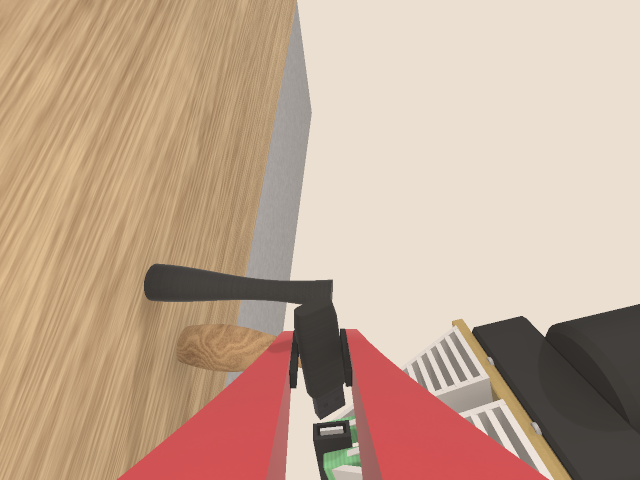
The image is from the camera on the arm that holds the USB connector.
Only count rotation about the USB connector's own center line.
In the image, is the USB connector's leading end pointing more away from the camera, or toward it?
away

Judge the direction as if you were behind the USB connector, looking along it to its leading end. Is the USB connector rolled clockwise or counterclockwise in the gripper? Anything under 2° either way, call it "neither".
counterclockwise

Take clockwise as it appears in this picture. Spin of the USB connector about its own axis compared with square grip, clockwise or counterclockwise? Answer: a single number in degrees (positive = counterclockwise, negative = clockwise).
29
